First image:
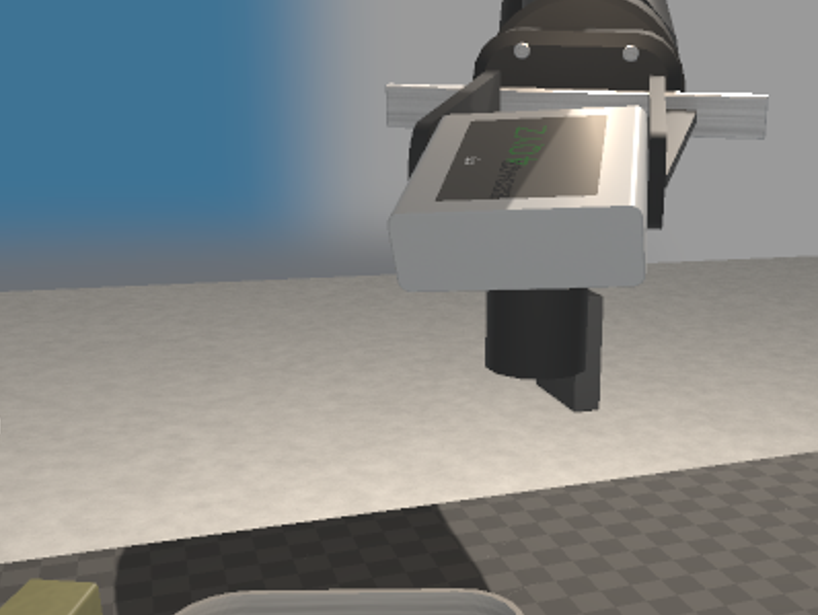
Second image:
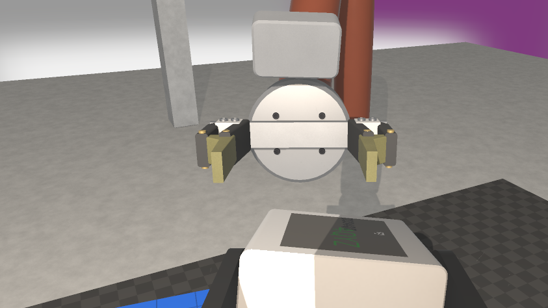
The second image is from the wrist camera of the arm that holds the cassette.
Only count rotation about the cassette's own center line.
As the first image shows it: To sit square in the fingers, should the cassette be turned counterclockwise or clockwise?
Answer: clockwise
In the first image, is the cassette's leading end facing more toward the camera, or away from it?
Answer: toward
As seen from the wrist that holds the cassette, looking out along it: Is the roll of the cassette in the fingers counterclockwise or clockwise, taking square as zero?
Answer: clockwise
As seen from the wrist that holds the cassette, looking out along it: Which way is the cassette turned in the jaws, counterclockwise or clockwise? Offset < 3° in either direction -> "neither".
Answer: clockwise
